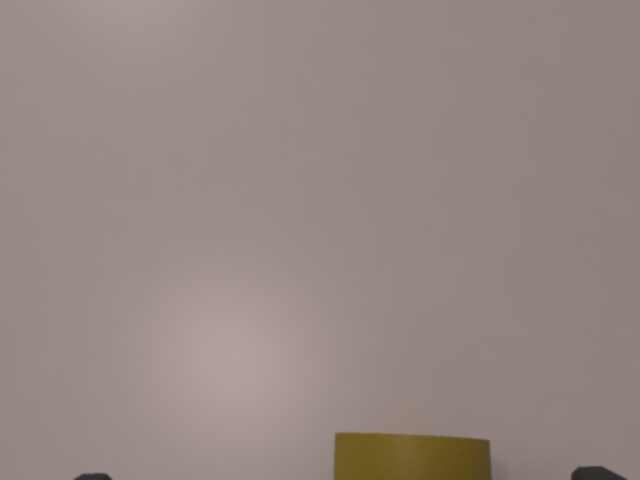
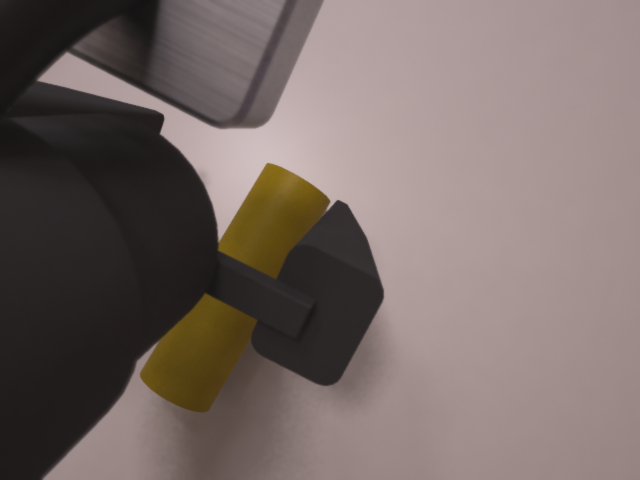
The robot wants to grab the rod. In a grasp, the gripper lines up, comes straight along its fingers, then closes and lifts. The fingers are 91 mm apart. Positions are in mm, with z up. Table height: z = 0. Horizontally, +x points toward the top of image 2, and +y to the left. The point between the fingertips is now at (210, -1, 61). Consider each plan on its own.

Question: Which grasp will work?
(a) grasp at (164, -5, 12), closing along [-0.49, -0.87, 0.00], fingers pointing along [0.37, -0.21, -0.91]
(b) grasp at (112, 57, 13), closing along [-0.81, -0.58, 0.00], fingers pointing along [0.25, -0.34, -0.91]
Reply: (a)

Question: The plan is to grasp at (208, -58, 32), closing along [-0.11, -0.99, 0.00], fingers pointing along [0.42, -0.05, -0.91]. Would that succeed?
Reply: No.

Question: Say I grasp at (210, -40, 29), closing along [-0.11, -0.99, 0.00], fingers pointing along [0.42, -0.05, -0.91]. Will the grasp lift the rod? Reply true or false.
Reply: false

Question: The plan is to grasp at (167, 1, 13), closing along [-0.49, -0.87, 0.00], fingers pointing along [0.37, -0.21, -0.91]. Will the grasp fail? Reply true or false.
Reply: false

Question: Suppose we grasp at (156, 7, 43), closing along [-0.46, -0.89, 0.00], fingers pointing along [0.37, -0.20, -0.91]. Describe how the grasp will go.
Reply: It slips out as the fingers close.

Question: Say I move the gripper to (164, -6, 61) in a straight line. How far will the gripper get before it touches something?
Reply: All the way

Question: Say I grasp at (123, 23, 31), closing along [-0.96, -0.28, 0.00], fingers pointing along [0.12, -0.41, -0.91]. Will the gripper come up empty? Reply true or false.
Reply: true

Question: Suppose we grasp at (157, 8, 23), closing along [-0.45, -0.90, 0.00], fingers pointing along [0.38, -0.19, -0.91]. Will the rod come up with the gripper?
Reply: Yes.

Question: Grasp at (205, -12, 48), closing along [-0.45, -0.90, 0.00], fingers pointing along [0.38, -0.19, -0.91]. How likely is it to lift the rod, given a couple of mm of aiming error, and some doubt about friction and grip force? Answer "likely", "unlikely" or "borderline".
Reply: unlikely

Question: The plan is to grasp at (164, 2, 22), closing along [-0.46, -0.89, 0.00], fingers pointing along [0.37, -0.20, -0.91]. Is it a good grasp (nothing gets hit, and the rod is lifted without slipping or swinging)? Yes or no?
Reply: Yes

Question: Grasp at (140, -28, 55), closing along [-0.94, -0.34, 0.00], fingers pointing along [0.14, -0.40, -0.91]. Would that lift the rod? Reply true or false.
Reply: false

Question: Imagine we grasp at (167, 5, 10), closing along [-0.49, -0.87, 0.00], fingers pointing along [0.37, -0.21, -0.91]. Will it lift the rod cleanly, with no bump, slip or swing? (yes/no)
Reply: yes

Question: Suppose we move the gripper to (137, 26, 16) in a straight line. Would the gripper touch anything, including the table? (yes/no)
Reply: no

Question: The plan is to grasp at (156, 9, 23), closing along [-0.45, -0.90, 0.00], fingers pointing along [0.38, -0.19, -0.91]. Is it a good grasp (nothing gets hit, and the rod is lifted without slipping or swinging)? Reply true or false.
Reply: true
